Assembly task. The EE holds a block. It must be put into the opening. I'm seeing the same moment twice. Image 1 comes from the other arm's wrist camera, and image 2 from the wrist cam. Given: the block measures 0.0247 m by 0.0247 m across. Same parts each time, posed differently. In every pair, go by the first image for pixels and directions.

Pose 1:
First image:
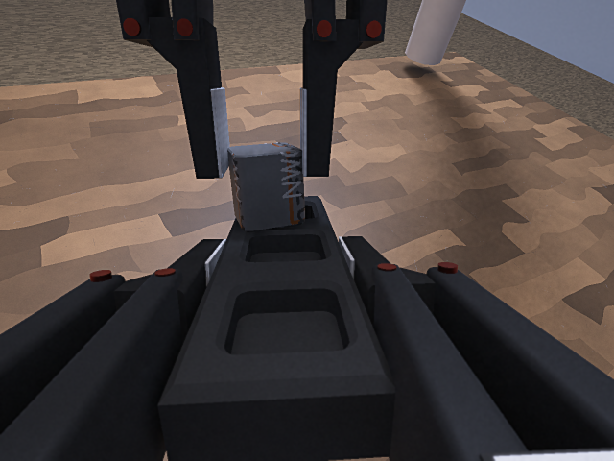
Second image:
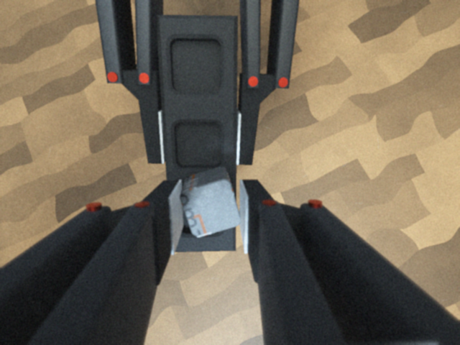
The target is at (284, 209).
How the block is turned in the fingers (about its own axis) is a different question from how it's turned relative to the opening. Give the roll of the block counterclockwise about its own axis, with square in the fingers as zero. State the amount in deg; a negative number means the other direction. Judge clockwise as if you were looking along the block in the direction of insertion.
16
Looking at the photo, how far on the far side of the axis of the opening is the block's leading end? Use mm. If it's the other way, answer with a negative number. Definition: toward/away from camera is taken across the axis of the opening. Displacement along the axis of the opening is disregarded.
-15.2
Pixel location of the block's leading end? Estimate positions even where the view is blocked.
(268, 218)
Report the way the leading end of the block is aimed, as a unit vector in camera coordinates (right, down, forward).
[0.03, 0.93, 0.37]
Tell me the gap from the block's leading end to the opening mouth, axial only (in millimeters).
0.8

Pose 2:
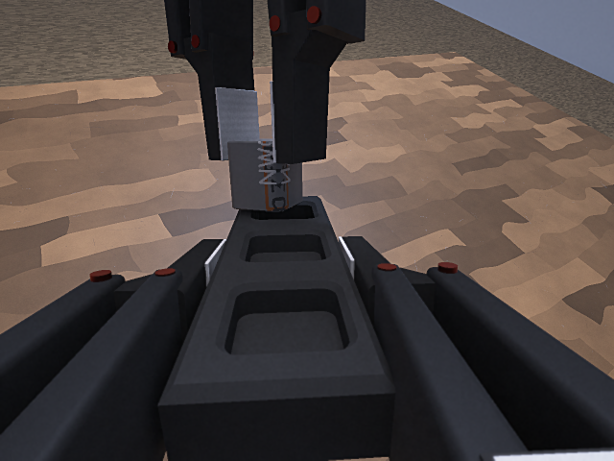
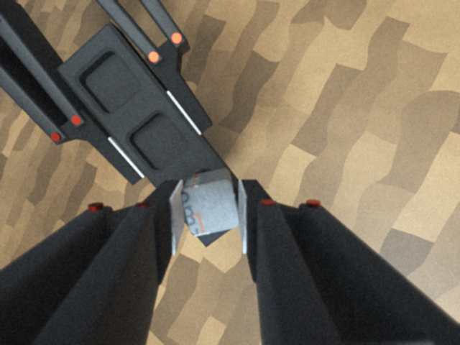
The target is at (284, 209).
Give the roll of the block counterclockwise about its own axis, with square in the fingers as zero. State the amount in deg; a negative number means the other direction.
12
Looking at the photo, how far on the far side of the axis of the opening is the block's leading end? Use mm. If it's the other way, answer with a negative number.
0.0
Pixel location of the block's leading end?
(268, 204)
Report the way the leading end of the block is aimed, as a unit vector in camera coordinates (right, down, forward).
[0.02, 0.96, 0.28]
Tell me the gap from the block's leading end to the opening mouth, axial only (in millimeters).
2.3

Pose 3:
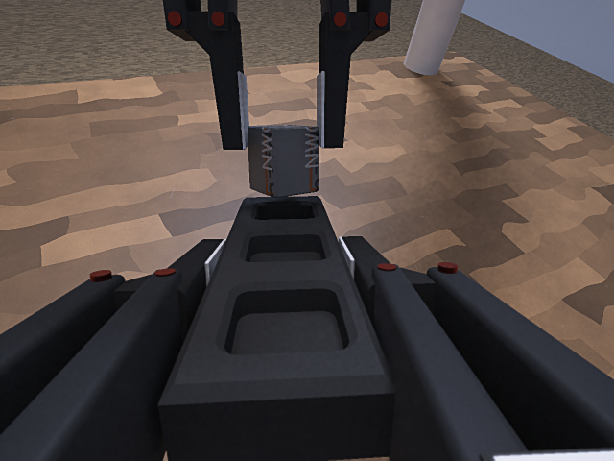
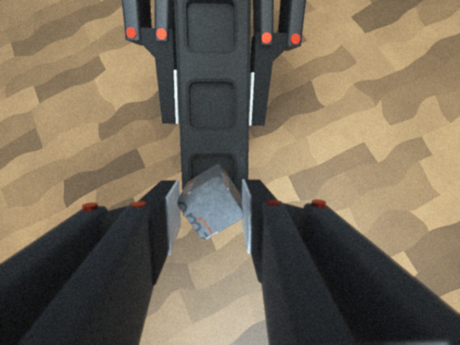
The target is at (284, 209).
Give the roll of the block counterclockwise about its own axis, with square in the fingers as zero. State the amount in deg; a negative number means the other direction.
32
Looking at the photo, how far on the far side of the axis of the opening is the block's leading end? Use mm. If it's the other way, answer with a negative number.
6.5
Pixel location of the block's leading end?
(283, 189)
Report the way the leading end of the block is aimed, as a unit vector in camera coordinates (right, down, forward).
[-0.01, 0.95, 0.32]
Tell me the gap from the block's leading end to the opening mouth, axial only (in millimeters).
7.4

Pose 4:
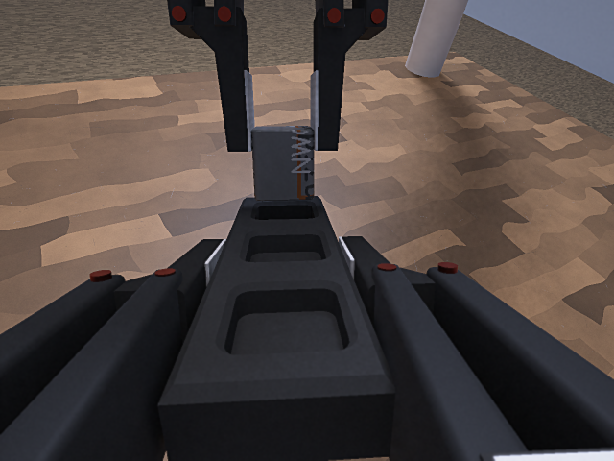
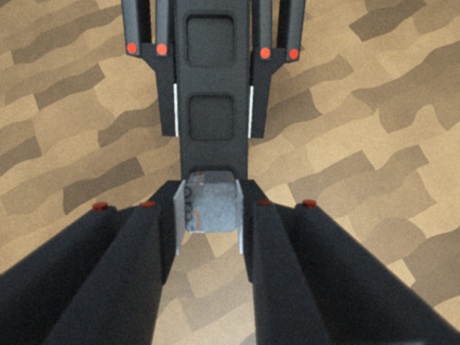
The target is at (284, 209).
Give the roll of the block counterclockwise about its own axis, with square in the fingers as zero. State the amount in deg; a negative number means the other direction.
0
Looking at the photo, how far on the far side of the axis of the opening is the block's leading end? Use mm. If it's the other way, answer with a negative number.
0.0
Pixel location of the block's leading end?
(284, 193)
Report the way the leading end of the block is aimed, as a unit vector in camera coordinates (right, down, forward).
[0.00, 0.94, 0.34]
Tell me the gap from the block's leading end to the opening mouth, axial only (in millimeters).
7.2

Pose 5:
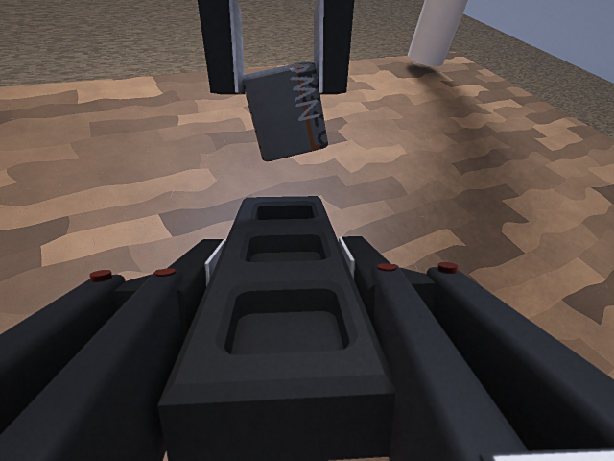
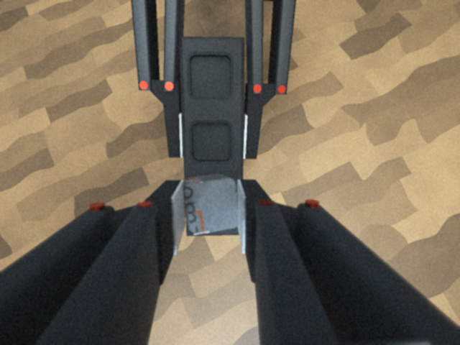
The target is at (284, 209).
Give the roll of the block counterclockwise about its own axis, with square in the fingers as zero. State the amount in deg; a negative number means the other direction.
6
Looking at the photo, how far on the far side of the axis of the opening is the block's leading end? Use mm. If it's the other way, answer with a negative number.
-13.1
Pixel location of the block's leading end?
(292, 147)
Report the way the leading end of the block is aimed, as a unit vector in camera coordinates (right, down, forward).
[0.19, 0.87, 0.46]
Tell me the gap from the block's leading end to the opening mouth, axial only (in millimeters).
28.6
